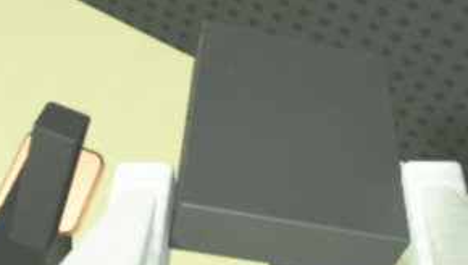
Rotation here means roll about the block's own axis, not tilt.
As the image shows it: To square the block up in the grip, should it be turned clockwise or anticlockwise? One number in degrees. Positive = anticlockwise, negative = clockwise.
+16

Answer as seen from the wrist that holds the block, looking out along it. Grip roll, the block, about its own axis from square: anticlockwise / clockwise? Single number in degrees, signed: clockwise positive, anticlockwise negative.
+16
